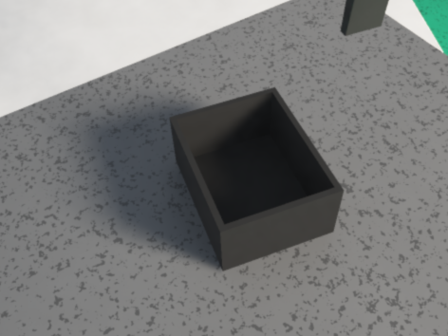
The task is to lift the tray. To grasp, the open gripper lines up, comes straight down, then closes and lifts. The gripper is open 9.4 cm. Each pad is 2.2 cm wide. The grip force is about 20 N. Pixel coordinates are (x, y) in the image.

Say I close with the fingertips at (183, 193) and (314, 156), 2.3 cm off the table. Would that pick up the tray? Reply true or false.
true
